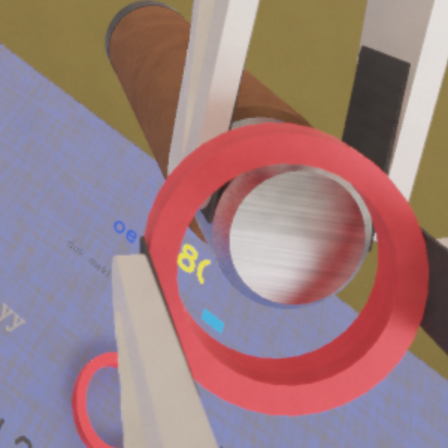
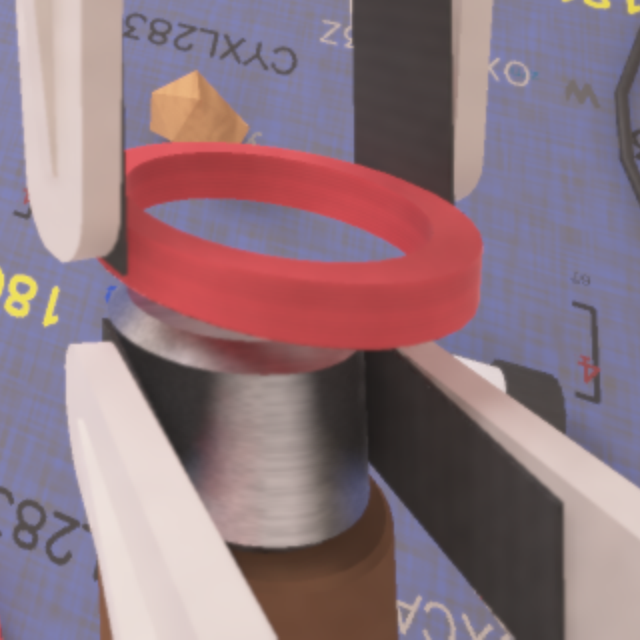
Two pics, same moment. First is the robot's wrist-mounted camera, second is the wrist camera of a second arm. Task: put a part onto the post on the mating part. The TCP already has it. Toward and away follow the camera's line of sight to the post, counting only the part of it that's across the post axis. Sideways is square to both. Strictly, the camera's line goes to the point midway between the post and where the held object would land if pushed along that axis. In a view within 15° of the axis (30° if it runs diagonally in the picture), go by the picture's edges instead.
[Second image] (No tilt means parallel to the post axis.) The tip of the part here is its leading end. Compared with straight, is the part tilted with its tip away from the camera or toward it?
It's tilted with its tip away from the camera.

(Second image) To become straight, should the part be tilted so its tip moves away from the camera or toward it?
It should be tilted so its tip moves toward the camera.

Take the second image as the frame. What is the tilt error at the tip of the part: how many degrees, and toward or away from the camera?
2° away from the camera

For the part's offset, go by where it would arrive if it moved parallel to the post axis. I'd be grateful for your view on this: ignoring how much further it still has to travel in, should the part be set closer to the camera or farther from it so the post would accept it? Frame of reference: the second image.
closer

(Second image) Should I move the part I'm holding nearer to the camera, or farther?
I should move it nearer.

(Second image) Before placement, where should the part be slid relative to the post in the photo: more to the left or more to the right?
It should be slid more to the left.

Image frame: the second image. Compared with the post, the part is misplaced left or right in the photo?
Right

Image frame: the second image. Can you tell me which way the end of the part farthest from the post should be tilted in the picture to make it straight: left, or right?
Left
